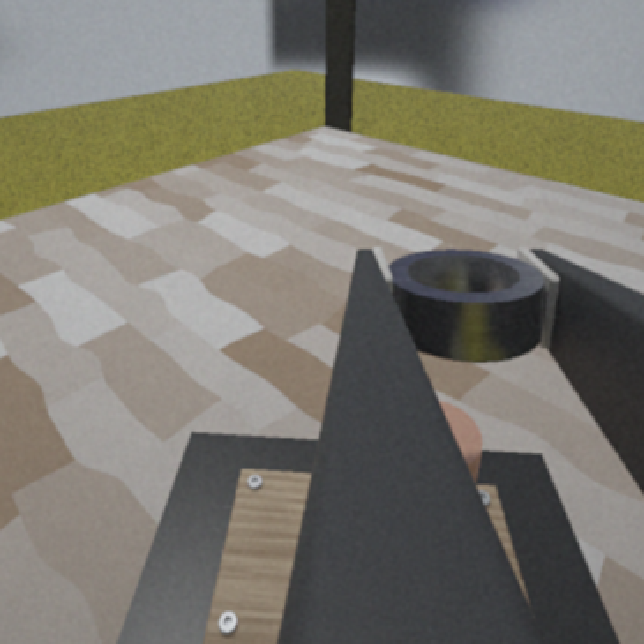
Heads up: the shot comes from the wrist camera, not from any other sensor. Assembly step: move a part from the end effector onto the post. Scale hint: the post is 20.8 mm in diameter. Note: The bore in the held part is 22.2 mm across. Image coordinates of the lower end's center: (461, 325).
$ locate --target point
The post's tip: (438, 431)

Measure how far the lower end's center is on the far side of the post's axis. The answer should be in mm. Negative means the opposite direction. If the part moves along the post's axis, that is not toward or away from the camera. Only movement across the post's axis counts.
-6.6
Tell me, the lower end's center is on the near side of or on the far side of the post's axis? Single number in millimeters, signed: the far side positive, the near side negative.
-6.6
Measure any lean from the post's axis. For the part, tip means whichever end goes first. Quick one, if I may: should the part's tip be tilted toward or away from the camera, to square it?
Away
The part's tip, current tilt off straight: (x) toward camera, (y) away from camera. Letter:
x
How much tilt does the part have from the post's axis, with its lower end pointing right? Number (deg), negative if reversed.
6
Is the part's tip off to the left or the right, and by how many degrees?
The right, 6°
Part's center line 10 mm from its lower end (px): (461, 279)
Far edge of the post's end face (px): (442, 401)
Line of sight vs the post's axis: 44°
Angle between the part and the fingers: 95°
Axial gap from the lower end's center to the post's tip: 37.3 mm
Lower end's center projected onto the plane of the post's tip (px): (443, 455)
